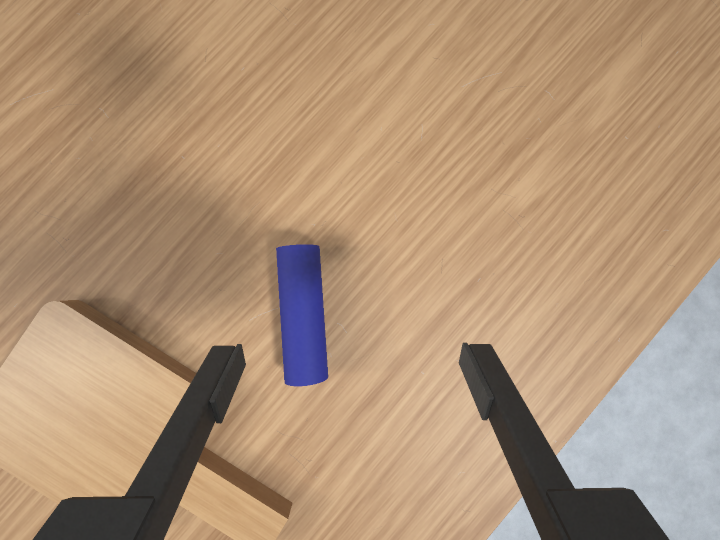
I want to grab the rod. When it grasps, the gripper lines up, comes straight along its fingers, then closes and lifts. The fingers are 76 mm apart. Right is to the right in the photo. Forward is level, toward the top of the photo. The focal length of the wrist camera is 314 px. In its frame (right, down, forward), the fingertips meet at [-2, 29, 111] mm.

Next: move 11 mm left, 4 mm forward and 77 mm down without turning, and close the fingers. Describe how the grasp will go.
It's held firmly, and lifts cleanly.

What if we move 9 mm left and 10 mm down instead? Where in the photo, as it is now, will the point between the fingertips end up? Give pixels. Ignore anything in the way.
[329, 347]

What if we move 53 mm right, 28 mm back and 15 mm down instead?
[485, 414]

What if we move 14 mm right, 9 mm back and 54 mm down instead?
[380, 348]

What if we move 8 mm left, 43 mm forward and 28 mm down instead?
[334, 242]

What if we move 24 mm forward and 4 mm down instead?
[353, 285]

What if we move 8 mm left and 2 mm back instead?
[330, 359]

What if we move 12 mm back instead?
[353, 387]
